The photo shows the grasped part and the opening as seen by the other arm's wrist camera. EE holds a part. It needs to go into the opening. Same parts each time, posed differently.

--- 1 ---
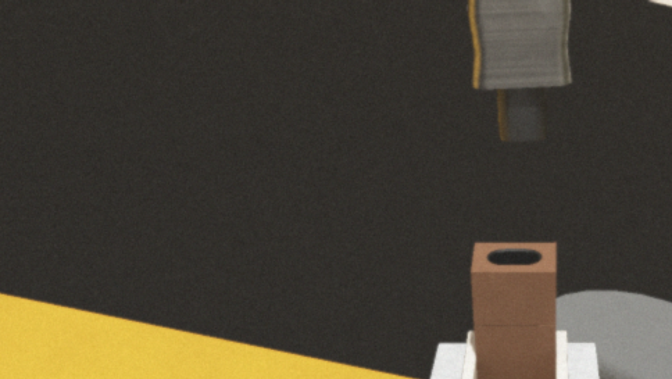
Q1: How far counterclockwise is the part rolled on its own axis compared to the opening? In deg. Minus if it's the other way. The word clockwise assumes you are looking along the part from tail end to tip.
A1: +5.1
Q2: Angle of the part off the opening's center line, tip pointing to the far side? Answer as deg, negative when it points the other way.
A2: -0.4
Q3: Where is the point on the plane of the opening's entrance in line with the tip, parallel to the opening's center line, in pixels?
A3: [525, 250]

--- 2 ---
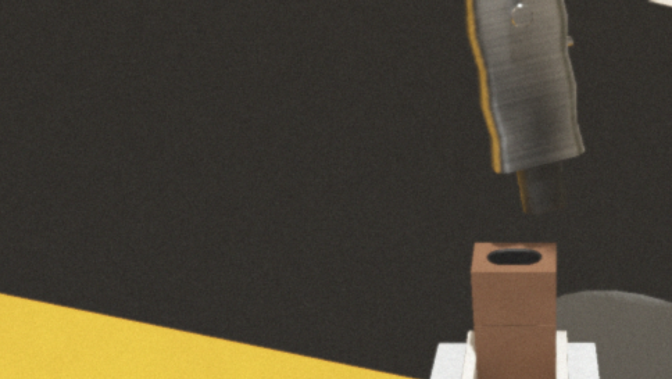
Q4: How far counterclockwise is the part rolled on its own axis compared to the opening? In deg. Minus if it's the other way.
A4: +15.1
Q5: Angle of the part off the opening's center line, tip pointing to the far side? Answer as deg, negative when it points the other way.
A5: +0.4
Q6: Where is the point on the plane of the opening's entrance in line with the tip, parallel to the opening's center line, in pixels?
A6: [546, 247]
